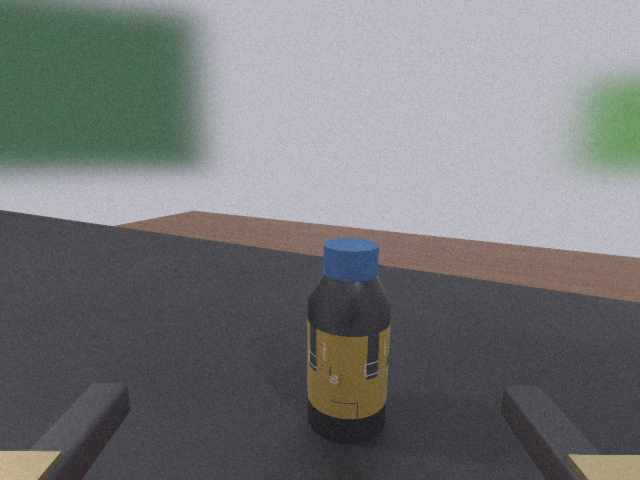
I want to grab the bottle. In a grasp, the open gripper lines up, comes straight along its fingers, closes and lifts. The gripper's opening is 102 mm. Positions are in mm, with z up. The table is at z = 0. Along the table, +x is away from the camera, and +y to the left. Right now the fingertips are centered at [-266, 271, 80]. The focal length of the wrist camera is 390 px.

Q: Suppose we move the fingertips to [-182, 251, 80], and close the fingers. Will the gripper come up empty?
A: Yes

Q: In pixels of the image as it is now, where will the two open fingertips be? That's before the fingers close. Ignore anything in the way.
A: [252, 289] and [463, 291]

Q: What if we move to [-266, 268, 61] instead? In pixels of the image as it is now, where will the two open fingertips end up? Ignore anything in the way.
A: [146, 456] and [504, 458]

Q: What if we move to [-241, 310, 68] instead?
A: [52, 381] and [349, 383]

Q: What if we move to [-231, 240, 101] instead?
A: [259, 284] and [550, 286]

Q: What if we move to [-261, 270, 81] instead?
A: [140, 383] and [496, 386]

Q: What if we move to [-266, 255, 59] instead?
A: [191, 464] and [547, 466]

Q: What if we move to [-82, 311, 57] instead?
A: [195, 270] and [332, 271]
